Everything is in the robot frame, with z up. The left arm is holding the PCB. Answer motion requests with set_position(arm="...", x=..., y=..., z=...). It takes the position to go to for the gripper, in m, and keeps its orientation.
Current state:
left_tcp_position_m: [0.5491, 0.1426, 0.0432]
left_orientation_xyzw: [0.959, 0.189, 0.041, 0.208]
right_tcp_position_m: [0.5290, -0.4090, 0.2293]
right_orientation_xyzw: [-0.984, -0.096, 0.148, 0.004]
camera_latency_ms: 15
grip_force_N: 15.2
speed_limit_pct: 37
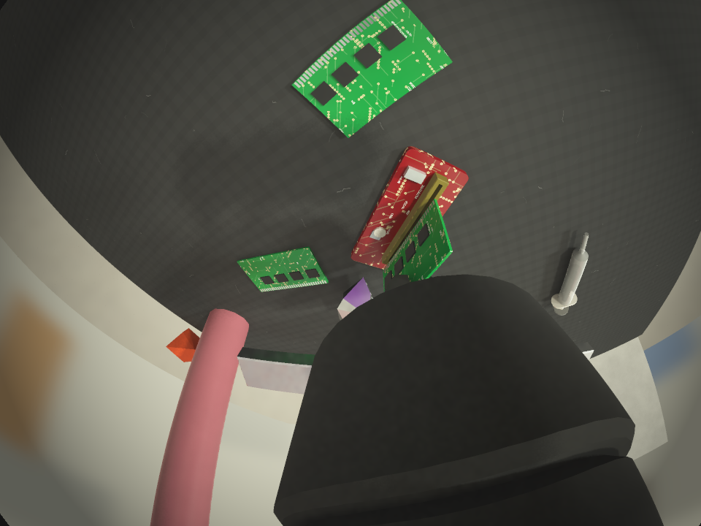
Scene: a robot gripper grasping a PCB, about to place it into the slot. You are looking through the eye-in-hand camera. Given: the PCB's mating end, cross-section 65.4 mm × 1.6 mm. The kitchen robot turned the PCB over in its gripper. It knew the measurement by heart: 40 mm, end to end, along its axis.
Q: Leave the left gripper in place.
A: set_position(arm="left", x=0.5491, y=0.1426, z=0.0432)
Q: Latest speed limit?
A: 37%
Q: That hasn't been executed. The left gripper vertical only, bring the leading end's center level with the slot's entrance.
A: set_position(arm="left", x=0.5491, y=0.1426, z=0.0424)
